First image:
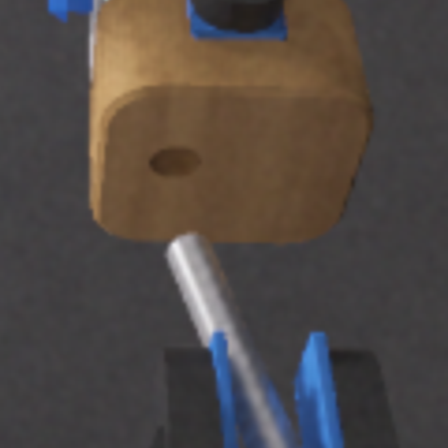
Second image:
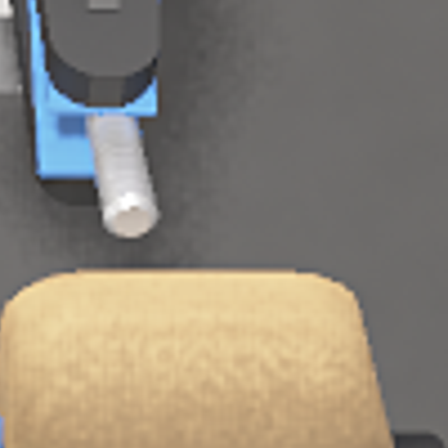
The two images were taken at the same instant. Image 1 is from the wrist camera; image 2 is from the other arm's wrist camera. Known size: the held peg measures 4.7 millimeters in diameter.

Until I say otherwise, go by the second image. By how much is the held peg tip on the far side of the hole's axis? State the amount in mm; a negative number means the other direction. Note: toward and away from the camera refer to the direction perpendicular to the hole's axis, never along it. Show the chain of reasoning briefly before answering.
The second image: tip at (132, 221), hole at (149, 326)
The first image: tip at (185, 242), hole at (175, 162)
Let g be the gap along the axis, d the offset away from the second image's camera, and s the offset to the right in the second image
s ≈ -0.3 mm
In the second image it looks 9.0 mm out along the axis: 0.85 g - 0.52 d = 9.0
In the first image it looks 0.3 mm across the axis (right is positive): 0.94 d - 0.35 s = 0.3
Solving: g = 10.7 mm, d = 0.2 mm
Answer: 0.2
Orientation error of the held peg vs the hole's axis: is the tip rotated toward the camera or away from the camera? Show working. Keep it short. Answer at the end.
Tip at (132, 221)
10 mm back along its center line: (117, 155)
If it were straight, that would be at (120, 132)
The difference has a component of 19.0 px away from the camera
At about 6.78 px/mm, that's 19.0 / 6.78 = 2.8 mm
Its back end leans asin(2.8 / 10) = 16° that way, so its tip points toward the camera
Answer: Toward
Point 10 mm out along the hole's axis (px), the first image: (181, 238)
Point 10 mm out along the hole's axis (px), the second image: (136, 226)
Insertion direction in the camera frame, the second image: [0.01, 0.74, -0.68]
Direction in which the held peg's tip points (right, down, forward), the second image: [0.01, 0.51, -0.86]
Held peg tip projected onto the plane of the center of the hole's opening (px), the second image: (146, 328)
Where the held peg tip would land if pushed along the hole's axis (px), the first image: (178, 161)
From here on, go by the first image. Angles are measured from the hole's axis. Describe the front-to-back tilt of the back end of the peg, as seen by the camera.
Leaning away from the camera
